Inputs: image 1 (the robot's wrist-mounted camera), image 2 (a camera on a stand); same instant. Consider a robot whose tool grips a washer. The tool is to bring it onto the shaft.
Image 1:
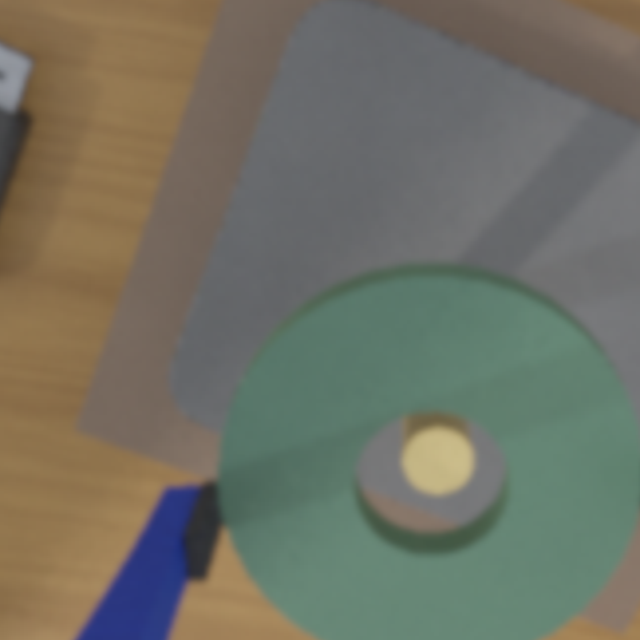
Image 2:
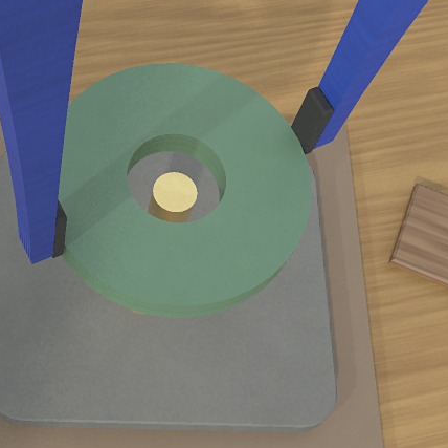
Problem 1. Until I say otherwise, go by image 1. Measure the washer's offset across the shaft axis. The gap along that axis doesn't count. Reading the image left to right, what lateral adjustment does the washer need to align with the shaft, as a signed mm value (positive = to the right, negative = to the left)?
+0.9 mm
